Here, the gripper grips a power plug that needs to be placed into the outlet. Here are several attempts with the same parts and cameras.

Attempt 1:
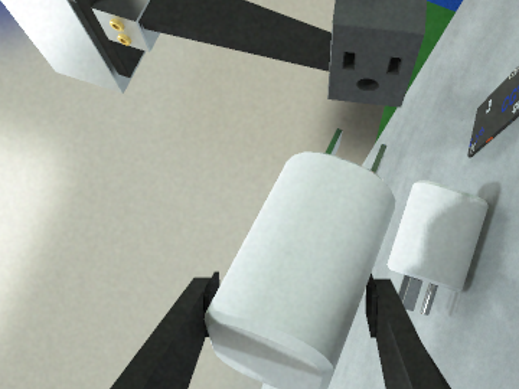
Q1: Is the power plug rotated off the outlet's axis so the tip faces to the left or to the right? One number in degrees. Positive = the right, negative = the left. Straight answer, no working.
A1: +14.6
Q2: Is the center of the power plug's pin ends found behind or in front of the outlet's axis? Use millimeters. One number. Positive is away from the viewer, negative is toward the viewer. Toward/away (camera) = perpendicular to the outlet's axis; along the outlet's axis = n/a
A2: +4
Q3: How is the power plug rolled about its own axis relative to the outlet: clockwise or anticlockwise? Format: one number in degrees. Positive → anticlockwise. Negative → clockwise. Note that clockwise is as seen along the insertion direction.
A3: 0.0
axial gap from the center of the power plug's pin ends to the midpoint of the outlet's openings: 24 mm

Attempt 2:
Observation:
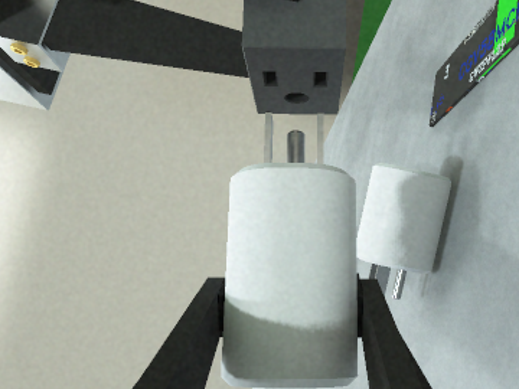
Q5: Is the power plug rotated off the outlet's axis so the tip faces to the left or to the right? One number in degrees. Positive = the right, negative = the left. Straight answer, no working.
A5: 0.0
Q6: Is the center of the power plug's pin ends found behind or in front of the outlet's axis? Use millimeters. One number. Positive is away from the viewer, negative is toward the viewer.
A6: 0
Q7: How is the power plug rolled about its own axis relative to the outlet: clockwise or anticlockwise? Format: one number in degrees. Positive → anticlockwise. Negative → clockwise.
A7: 0.0
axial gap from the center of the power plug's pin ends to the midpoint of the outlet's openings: 10 mm

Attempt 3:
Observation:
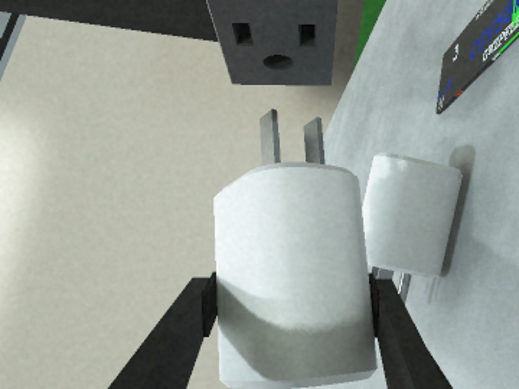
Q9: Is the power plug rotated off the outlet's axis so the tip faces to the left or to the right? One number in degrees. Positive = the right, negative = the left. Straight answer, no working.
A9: -4.7
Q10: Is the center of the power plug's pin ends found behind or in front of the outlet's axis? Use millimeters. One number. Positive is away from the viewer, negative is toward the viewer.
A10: +30
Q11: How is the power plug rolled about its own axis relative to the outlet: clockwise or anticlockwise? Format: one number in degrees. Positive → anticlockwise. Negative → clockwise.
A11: -31.9
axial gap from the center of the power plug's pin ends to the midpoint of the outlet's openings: 5 mm

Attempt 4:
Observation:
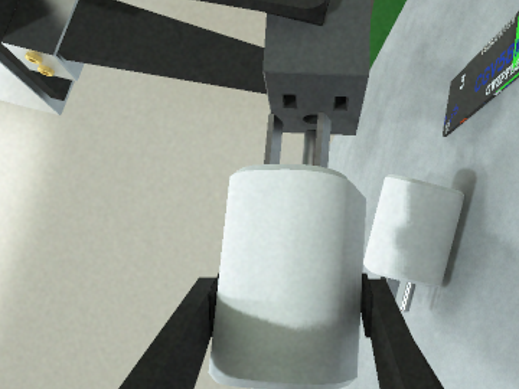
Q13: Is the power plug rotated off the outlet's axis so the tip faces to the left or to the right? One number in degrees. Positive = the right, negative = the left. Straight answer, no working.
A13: +1.9
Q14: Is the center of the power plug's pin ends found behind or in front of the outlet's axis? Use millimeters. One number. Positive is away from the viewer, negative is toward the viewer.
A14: 0
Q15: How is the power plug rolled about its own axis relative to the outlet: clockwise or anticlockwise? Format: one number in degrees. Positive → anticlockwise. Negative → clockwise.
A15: +17.4
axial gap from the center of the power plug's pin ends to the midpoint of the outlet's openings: 4 mm

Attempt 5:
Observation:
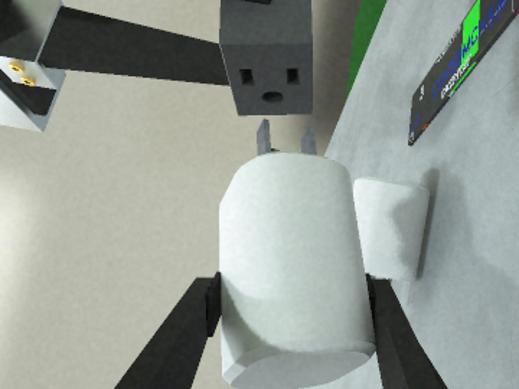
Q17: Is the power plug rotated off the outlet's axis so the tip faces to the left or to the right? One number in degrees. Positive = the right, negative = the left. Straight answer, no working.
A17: -3.4
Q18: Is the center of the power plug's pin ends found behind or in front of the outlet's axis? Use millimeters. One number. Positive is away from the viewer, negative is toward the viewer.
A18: 0
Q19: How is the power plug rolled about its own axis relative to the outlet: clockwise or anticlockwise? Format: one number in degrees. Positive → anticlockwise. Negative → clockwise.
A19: -22.6
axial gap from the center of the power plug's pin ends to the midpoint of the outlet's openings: 17 mm

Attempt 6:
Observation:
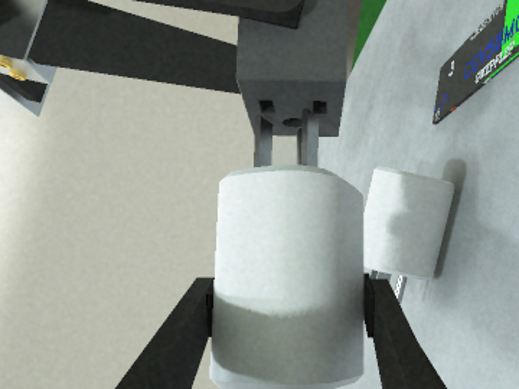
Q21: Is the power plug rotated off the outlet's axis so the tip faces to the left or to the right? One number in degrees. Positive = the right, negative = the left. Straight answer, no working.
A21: 0.0
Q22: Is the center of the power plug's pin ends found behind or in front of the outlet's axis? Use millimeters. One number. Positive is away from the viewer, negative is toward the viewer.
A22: +3
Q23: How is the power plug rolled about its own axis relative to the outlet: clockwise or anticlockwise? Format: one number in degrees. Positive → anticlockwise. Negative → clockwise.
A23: +24.1
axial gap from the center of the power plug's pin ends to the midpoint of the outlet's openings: 1 mm

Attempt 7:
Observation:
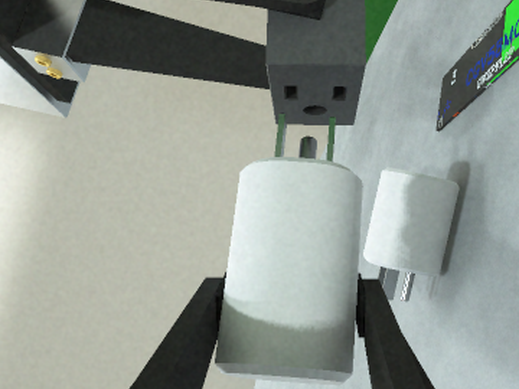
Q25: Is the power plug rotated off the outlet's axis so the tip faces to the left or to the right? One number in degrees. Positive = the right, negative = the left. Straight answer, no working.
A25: +4.1
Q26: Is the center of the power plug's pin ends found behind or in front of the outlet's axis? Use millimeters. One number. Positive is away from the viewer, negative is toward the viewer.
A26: -1
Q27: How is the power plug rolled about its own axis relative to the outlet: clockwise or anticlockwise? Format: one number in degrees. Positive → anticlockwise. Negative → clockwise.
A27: +1.4
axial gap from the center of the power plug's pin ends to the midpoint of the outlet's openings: 9 mm

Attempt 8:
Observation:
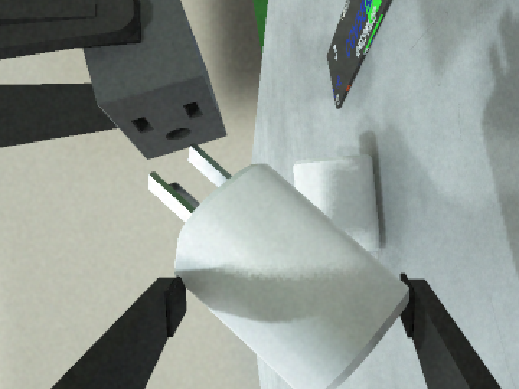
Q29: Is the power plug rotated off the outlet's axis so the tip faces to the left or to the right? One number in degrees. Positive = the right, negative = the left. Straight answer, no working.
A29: -29.5
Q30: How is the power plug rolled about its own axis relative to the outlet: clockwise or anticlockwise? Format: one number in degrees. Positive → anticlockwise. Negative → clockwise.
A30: -21.8
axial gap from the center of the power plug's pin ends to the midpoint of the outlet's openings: 13 mm
